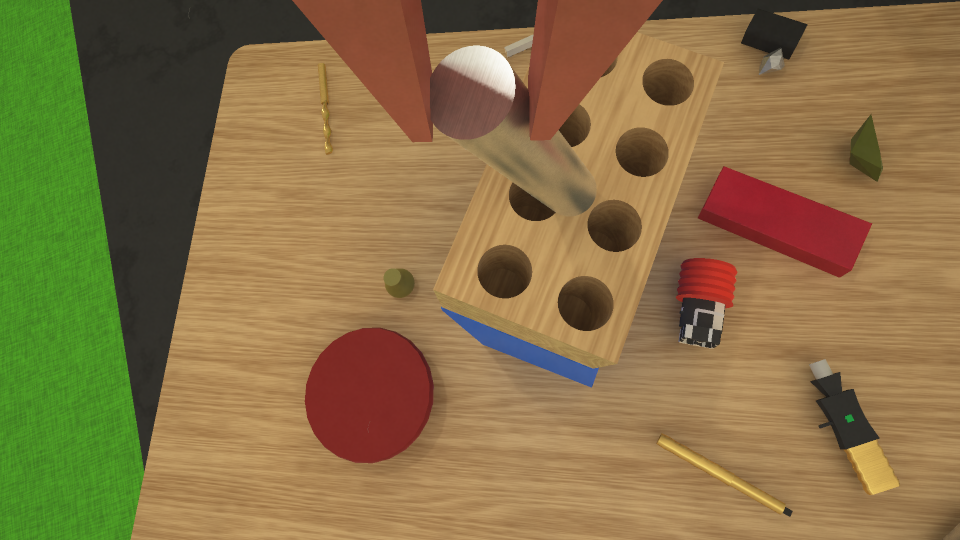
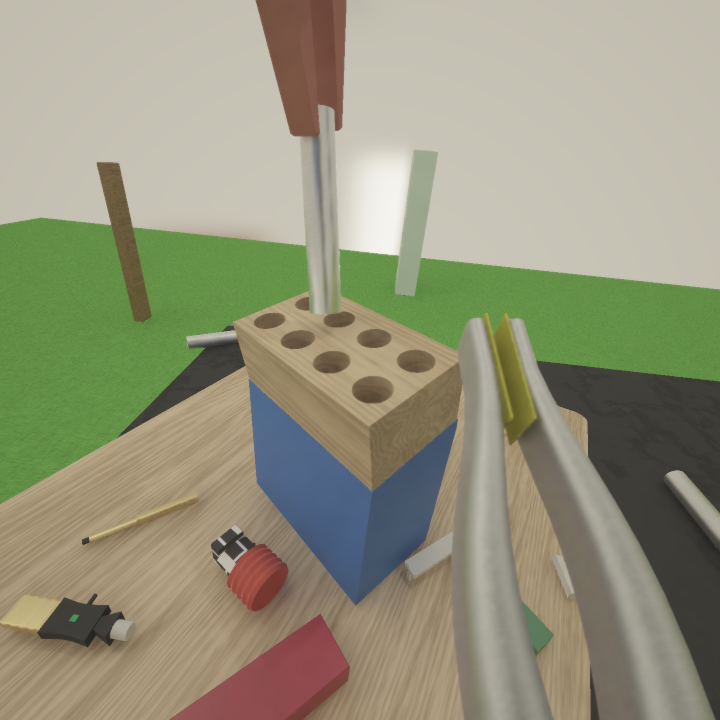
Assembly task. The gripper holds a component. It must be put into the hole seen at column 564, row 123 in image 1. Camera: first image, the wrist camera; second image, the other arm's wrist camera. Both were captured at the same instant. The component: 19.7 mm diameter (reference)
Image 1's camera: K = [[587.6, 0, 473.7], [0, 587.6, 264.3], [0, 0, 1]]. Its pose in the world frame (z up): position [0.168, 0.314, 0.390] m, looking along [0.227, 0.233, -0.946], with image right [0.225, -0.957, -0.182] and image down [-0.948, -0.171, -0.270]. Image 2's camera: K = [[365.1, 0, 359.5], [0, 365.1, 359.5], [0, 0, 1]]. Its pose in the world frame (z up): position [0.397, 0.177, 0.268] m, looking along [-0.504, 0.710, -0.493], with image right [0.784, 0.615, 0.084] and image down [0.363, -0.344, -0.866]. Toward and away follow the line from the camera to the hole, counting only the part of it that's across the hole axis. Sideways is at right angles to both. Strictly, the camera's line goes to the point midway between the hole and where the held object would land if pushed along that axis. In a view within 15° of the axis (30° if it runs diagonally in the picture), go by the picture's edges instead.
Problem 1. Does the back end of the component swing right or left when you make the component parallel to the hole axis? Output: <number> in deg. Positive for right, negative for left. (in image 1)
+15.3
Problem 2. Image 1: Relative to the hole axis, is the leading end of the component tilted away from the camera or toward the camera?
Away
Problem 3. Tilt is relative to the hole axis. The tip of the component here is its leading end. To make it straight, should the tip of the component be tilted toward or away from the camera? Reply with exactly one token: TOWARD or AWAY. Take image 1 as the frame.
TOWARD
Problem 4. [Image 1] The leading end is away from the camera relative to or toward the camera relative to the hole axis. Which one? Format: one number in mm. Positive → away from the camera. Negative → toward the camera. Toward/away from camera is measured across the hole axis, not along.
-31.1
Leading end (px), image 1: (570, 190)
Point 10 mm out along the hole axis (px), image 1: (568, 112)
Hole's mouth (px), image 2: (374, 338)
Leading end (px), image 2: (325, 311)
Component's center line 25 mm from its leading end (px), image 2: (323, 270)
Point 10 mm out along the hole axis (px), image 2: (373, 323)
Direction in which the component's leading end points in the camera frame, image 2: [0.02, 0.96, 0.27]
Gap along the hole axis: 11.5 mm
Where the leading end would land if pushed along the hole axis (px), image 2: (327, 327)
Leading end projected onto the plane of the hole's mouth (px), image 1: (566, 200)
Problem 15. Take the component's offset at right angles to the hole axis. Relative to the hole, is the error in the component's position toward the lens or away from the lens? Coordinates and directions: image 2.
Away from the lens
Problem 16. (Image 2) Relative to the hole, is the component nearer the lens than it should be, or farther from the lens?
Farther
